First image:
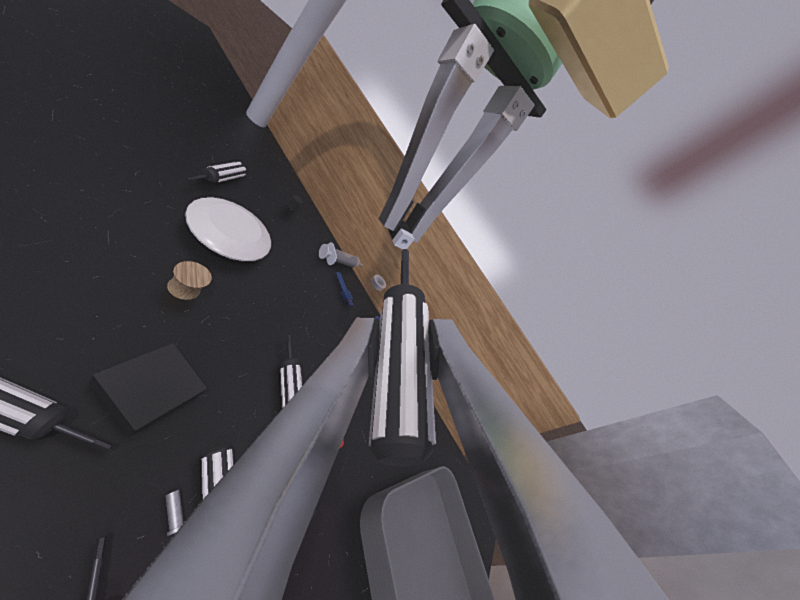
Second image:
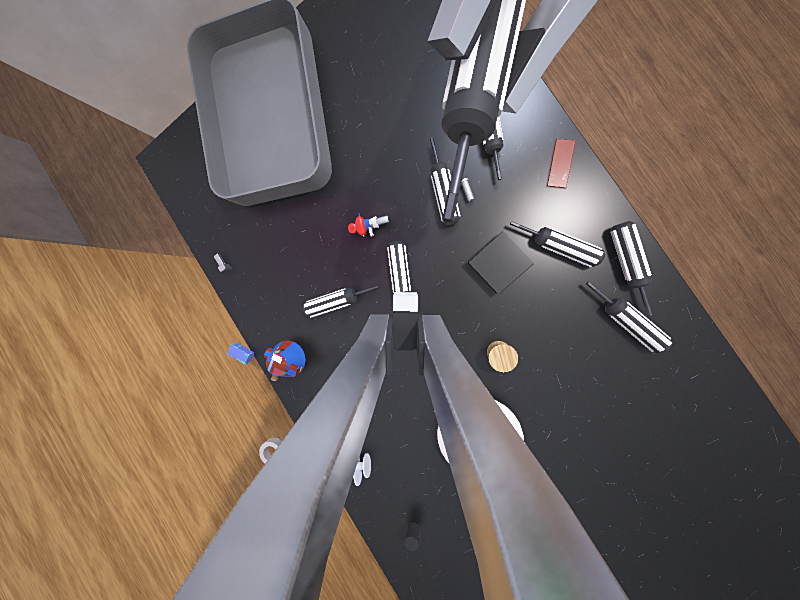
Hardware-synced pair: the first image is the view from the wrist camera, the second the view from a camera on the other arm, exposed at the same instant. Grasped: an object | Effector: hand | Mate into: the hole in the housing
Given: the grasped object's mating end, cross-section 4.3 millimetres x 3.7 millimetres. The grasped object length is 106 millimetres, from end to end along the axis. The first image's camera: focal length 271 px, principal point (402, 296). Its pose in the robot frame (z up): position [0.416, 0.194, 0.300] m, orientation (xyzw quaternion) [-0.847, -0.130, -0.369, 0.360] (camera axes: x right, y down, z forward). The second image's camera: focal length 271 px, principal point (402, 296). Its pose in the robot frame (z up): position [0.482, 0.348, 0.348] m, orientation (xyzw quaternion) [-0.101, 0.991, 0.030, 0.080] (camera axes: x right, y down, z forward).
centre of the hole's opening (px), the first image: (404, 242)
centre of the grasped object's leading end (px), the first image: (405, 251)
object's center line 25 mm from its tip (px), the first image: (404, 281)
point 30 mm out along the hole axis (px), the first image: (416, 269)
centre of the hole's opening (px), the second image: (405, 294)
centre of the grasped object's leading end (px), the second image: (447, 220)
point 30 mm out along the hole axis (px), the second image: (406, 222)
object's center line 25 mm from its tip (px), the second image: (461, 156)
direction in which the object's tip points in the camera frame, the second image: [-0.21, 0.98, -0.01]
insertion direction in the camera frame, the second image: [-0.01, 0.98, 0.18]
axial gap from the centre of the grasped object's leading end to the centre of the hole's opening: 30.1 mm
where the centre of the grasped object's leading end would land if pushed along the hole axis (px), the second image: (444, 298)
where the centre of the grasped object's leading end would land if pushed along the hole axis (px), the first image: (393, 223)
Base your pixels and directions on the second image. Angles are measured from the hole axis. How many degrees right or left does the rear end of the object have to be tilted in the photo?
11° left.
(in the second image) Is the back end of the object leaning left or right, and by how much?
Right, 11°
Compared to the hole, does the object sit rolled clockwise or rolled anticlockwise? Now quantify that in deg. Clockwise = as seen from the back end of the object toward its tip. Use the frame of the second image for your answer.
Can't tell exactly from this view: somewhere between 6° anticlockwise and 45° anticlockwise. I'd look again from closer, or from another side.
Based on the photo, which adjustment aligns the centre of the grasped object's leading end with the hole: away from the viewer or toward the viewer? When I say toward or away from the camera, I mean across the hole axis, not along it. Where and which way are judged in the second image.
away
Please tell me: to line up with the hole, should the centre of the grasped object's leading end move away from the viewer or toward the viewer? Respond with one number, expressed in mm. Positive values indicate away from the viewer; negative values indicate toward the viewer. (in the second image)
6.9
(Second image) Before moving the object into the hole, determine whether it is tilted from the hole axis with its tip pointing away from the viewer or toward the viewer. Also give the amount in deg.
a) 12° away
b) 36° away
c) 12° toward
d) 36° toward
c
